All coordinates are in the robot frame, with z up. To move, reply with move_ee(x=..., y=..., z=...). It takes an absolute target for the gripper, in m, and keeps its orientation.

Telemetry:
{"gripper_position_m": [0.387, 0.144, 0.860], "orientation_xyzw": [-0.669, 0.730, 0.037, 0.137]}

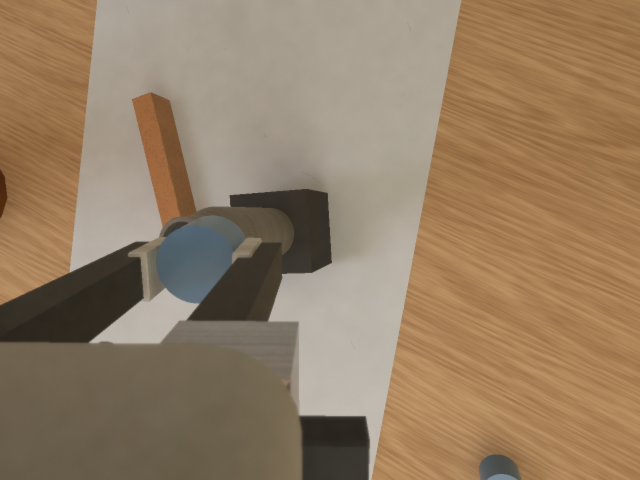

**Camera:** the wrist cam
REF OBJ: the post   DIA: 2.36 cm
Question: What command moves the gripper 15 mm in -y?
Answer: move_ee(x=0.387, y=0.129, z=0.860)
